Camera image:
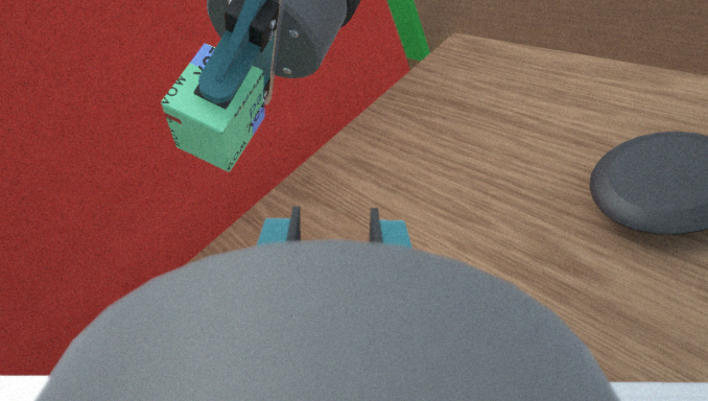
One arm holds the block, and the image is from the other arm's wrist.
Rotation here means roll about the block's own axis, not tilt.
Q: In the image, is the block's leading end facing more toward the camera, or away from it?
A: Toward
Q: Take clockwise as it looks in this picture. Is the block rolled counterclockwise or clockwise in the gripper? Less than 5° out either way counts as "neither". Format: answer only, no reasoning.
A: Counterclockwise
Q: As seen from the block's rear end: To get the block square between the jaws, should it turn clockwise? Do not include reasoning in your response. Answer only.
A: No
